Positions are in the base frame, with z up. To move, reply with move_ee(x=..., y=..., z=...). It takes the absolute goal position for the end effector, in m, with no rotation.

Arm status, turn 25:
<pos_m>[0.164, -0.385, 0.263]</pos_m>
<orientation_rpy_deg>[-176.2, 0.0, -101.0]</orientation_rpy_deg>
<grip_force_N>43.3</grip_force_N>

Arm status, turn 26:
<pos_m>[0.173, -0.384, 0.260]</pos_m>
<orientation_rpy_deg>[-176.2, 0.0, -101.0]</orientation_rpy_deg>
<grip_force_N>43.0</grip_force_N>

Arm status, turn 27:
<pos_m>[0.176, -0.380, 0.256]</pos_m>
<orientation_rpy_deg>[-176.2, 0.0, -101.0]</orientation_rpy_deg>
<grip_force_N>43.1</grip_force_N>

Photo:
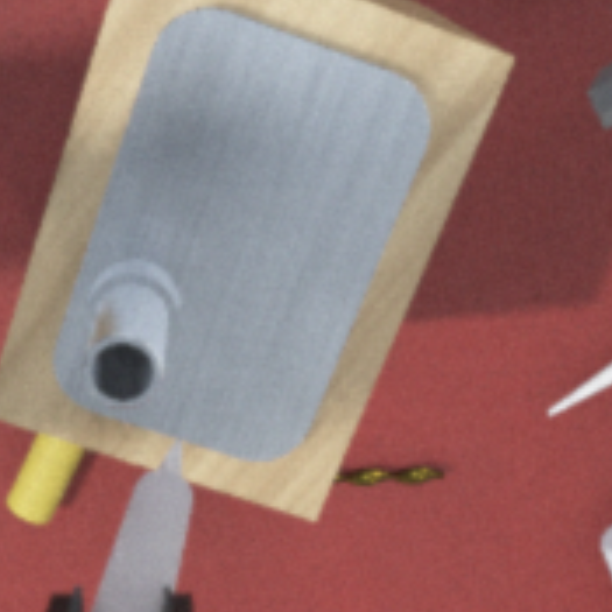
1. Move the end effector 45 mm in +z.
move_ee(x=0.176, y=-0.380, z=0.301)

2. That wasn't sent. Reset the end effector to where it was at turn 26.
move_ee(x=0.173, y=-0.384, z=0.260)
